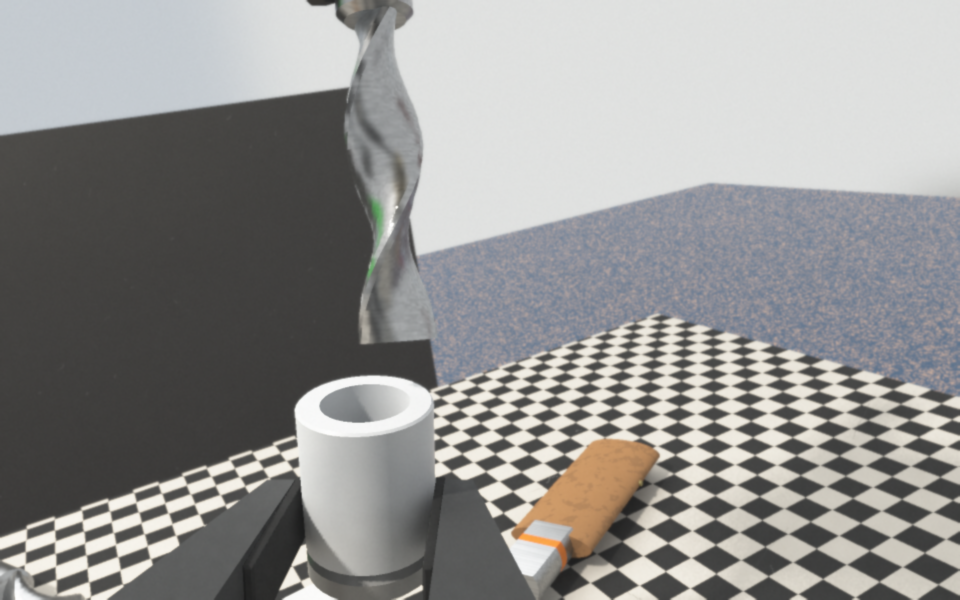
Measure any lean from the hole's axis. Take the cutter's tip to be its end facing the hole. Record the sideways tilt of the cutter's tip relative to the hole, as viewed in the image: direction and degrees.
Right, 2°
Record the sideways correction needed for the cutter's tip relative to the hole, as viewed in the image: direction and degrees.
Left, 2°
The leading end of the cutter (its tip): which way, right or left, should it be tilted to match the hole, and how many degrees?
Left, 2°
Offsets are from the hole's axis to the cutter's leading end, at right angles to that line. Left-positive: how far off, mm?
-5.8 mm
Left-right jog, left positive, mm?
5.8 mm
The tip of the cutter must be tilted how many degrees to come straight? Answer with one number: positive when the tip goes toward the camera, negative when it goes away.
-20°
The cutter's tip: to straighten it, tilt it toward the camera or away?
Away, by 20°.
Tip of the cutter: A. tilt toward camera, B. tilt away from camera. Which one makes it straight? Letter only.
B
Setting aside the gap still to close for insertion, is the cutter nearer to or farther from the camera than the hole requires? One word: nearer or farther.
farther
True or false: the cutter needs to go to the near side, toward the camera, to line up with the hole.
True
